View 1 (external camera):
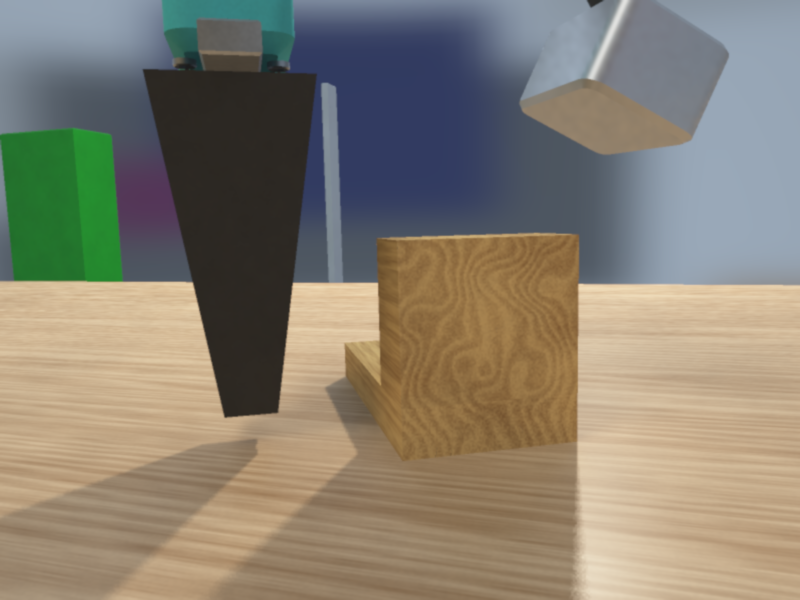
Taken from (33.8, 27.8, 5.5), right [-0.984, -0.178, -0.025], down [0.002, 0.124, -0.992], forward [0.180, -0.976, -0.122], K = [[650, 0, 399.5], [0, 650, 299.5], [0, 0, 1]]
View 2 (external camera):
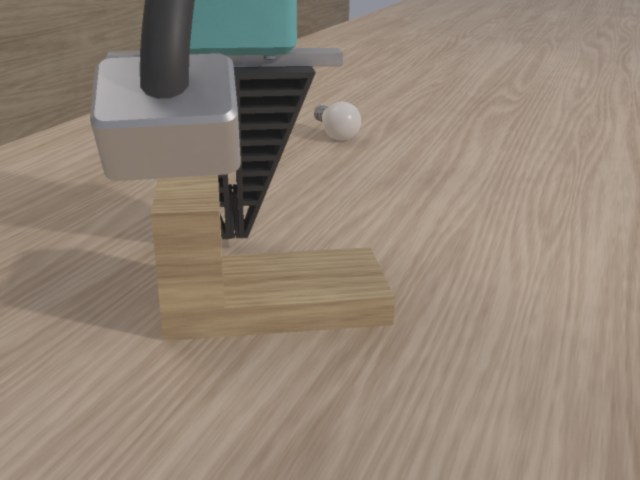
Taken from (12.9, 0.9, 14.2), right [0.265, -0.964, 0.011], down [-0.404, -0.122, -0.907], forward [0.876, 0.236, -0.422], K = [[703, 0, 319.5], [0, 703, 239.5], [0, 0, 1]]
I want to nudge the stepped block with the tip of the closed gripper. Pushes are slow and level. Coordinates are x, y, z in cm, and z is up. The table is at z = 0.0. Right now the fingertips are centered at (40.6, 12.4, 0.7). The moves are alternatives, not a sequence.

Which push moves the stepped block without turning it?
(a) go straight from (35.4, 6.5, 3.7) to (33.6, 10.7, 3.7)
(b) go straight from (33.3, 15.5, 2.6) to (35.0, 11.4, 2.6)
(b)
